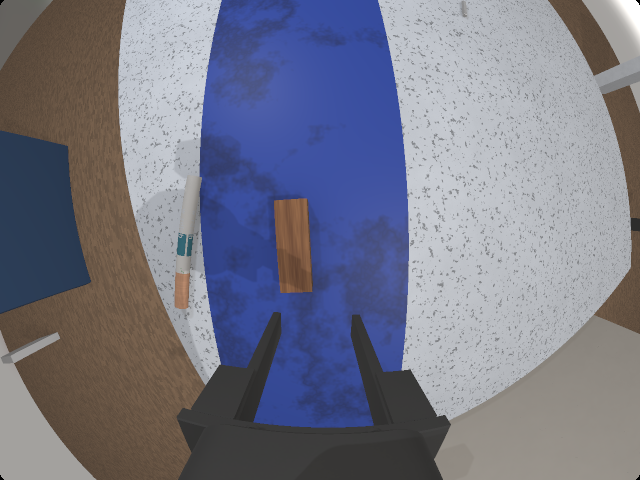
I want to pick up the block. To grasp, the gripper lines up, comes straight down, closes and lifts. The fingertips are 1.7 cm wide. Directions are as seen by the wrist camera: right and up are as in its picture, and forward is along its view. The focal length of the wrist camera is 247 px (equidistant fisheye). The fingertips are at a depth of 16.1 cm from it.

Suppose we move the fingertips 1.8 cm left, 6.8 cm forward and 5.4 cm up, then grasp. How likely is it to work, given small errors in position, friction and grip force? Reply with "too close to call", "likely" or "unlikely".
likely

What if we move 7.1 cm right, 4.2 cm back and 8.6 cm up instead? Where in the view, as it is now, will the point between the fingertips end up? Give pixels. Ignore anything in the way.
(446, 188)

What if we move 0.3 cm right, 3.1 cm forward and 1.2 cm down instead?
(320, 325)

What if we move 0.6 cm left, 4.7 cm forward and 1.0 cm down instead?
(310, 317)

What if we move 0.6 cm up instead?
(316, 316)

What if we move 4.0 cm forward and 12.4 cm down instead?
(317, 421)

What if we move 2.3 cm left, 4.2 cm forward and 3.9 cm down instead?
(291, 349)
